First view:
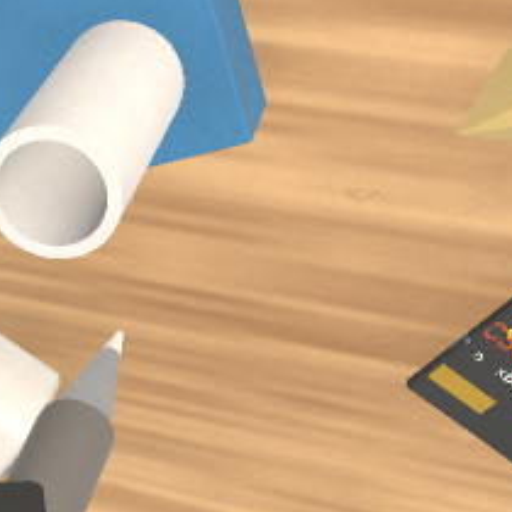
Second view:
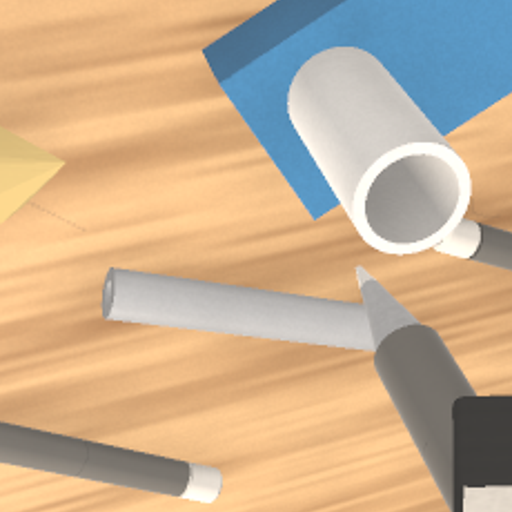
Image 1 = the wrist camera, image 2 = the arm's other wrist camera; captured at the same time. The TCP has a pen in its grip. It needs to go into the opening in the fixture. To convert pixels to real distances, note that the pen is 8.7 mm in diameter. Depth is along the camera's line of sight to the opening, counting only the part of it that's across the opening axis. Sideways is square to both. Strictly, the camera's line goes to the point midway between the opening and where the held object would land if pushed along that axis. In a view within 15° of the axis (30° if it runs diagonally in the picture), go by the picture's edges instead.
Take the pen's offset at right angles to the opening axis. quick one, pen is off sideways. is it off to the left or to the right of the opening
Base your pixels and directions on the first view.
to the right

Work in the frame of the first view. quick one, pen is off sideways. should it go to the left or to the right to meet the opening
to the left
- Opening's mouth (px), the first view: (50, 194)
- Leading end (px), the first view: (119, 333)
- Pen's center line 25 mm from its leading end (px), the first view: (60, 463)
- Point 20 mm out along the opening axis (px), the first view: (3, 269)
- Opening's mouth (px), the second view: (412, 200)
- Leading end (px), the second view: (358, 268)
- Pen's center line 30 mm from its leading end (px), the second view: (440, 409)
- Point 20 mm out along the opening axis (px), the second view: (461, 267)
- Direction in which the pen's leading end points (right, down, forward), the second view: [-0.35, -0.59, 0.72]
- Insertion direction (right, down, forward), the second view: [-0.35, -0.59, 0.72]
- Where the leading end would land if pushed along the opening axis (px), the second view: (314, 192)
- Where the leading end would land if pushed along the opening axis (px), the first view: (159, 246)
